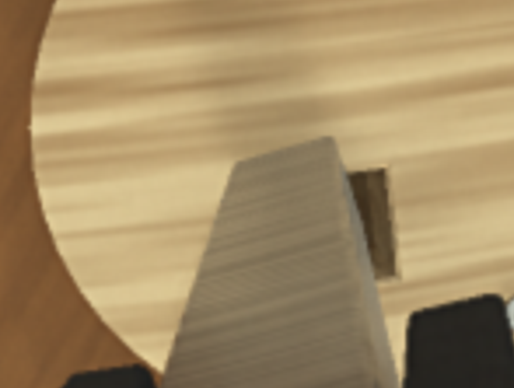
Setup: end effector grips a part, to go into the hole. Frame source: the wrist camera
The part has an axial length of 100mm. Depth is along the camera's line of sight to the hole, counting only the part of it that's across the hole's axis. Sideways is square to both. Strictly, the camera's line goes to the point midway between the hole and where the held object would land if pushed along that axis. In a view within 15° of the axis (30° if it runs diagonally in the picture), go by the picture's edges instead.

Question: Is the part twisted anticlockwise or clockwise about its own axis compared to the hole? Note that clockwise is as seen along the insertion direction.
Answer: anticlockwise
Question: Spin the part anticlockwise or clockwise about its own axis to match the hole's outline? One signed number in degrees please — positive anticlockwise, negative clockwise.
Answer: -10
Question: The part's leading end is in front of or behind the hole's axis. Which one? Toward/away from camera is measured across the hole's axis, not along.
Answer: in front
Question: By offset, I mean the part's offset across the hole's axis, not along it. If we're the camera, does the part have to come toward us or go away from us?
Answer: away from us
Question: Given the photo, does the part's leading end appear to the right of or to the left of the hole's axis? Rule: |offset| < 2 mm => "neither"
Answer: left
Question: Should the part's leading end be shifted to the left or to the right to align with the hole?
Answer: right
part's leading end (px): [297, 199]
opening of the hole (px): [335, 232]
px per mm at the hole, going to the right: 6.8
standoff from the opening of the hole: 4 mm
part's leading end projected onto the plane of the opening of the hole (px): [295, 192]
